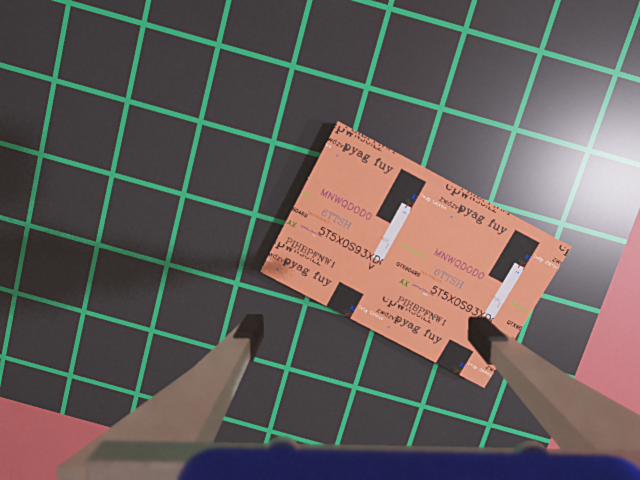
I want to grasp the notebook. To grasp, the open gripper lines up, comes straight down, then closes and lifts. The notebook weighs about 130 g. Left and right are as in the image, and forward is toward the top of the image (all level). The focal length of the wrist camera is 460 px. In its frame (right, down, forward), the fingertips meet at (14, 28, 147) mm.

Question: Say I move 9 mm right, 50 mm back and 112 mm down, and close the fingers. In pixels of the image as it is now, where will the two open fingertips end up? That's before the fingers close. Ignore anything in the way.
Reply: (310, 345) and (423, 346)

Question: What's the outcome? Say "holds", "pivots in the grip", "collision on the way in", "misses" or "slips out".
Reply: collision on the way in

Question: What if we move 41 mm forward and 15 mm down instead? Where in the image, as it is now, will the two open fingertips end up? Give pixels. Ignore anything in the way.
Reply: (269, 196) and (460, 196)

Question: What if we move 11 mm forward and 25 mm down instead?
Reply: (273, 275) and (449, 277)

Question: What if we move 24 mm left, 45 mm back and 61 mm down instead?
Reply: (233, 375) and (372, 377)

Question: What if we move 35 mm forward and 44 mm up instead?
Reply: (230, 237) and (534, 239)

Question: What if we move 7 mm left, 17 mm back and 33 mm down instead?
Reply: (258, 341) and (422, 343)

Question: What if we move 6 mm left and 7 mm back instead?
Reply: (247, 346) and (448, 348)

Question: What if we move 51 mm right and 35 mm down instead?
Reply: (406, 298) and (574, 300)
